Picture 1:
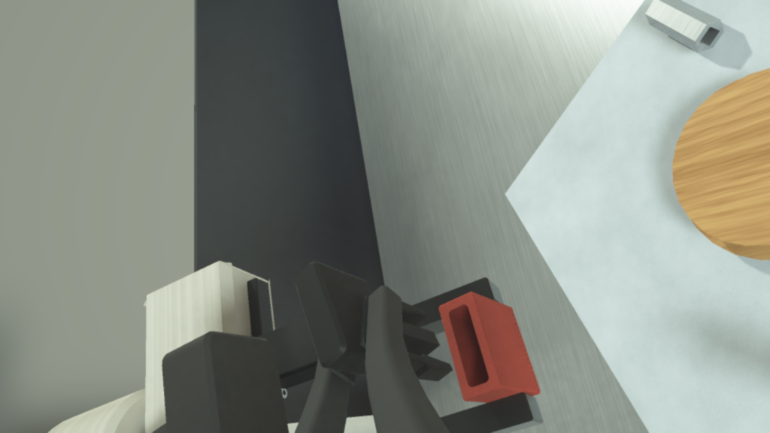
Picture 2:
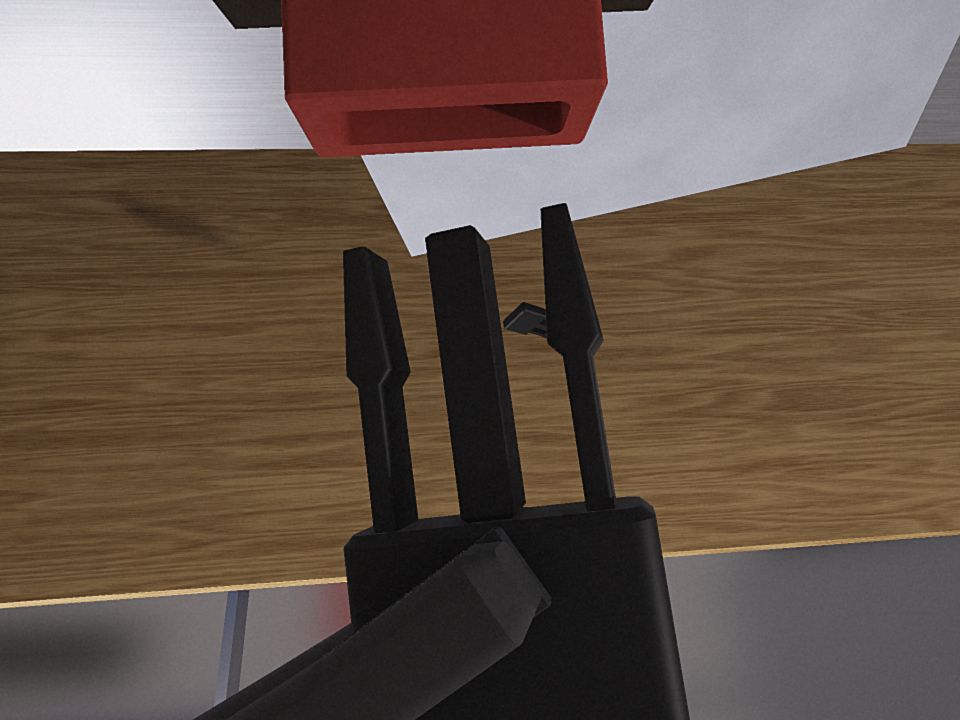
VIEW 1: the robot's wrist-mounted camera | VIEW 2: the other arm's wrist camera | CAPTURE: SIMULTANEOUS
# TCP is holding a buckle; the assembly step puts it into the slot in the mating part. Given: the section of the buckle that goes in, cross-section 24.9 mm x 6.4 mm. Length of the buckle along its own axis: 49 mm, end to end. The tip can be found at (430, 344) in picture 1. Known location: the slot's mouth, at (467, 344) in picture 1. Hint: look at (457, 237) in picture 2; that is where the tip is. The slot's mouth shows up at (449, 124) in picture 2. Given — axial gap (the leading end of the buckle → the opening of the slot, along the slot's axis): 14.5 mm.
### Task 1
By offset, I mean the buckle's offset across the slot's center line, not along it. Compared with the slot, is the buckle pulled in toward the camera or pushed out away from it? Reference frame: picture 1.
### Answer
Pushed out
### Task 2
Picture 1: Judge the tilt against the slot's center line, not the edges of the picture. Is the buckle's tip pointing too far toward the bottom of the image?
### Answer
Yes
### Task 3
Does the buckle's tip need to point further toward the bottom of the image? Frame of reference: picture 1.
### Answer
No
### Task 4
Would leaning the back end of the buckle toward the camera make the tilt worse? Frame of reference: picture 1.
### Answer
No
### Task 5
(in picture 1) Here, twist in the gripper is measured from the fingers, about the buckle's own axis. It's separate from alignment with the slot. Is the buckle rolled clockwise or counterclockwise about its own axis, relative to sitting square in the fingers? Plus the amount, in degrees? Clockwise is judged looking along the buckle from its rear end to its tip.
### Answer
0 degrees
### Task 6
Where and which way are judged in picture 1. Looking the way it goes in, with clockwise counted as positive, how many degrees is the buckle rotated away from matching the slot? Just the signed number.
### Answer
-15
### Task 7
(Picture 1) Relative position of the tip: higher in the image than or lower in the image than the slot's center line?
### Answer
lower
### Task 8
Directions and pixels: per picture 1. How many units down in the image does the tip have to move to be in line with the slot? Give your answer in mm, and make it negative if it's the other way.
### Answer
-2.6
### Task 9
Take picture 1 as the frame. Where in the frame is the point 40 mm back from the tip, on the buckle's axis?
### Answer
(341, 318)
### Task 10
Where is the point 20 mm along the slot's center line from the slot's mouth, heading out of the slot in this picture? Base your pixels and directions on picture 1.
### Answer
(435, 336)
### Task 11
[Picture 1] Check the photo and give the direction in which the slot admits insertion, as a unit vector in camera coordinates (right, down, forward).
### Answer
[0.59, 0.29, 0.75]
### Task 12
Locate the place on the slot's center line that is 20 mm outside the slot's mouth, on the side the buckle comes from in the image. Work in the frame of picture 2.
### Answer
(460, 301)
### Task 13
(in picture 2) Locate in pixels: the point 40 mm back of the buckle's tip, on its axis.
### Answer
(514, 654)
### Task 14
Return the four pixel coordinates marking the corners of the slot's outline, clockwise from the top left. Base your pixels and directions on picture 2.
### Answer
(322, 112), (572, 100), (561, 134), (338, 146)
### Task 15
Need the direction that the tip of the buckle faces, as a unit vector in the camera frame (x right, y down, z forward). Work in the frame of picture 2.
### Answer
[-0.13, -0.98, 0.12]
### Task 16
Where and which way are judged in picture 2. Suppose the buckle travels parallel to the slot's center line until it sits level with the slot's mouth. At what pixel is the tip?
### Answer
(449, 98)
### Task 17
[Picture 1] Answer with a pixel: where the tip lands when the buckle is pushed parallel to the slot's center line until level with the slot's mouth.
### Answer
(453, 349)
